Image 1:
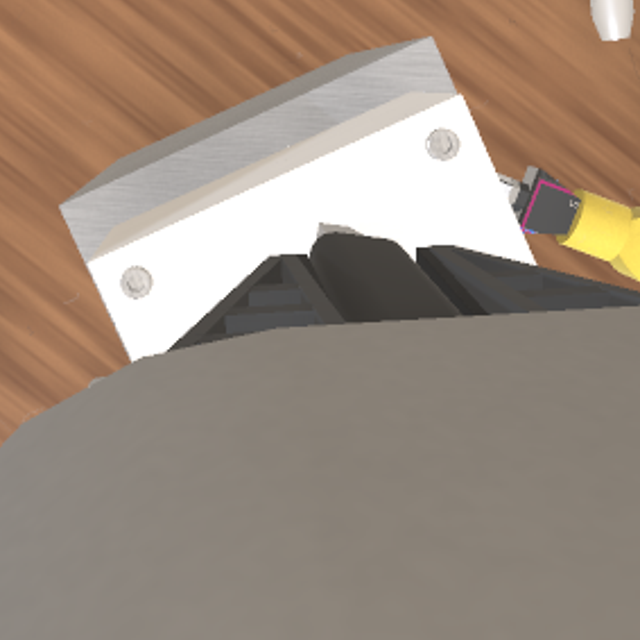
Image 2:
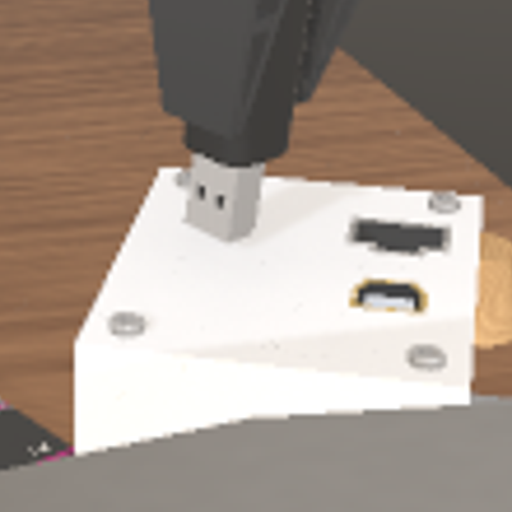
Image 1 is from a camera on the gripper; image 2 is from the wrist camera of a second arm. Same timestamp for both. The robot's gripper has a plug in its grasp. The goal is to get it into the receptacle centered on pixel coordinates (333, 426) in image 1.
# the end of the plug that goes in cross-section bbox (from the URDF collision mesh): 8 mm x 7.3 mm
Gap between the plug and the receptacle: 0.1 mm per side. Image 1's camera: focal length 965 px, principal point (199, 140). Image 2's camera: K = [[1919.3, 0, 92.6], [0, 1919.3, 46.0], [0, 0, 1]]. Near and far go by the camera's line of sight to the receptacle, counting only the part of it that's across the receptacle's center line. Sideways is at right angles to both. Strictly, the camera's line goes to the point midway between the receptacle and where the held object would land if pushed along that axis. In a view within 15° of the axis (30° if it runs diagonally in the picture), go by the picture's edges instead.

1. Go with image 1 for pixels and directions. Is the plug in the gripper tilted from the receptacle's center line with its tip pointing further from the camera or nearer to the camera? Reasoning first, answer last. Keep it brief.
Tip at (339, 252)
20 mm back along its center line: (366, 294)
If it were straight, that would be at (359, 280)
The difference has a component of 16.0 px further from the camera
At about 8.02 px/mm, that's 16.0 / 8.02 = 2.0 mm
Its back end leans asin(2.0 / 20) = 6° that way, so its tip points nearer to the camera
Answer: nearer
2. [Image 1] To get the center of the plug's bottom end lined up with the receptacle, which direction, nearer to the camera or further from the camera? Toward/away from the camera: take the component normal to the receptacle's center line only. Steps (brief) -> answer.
Image 1: tip at (339, 252), receptacle at (333, 426)
Image 2: tip at (222, 228), receptacle at (389, 295)
Let g be the gap along the axis, d the offset away from image 1's camera, and s the offset to the right in image 1
s ≈ 11.6 mm
In image 1 it looks -22.4 mm out along the axis: 0.36 g + 0.93 d - 0.1 s = -22.4
In image 2 it looks 7.3 mm out along the axis: 0.9 g - 0.01 d + 0.43 s = 7.3
Solving: g = 2.3 mm, d = -23.7 mm
Answer: further
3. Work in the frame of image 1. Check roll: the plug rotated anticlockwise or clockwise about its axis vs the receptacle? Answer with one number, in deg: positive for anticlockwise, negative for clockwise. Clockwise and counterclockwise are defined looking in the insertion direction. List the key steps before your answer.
Across its tip, its midline runs from (314, 248) to (363, 255)
Matched to the receptacle, that would run from (315, 262) to (362, 241)
So it's rolled about 32° clockwise
Answer: -32
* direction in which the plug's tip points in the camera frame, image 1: [-0.02, -0.15, 0.99]
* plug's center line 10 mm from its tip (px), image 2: (232, 162)
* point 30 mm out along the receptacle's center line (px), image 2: (404, 80)
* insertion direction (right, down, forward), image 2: [-0.01, 0.95, 0.32]
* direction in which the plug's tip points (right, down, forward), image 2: [-0.11, 0.93, 0.34]
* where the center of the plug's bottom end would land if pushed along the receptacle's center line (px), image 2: (222, 243)
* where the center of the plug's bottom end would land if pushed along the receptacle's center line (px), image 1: (337, 249)
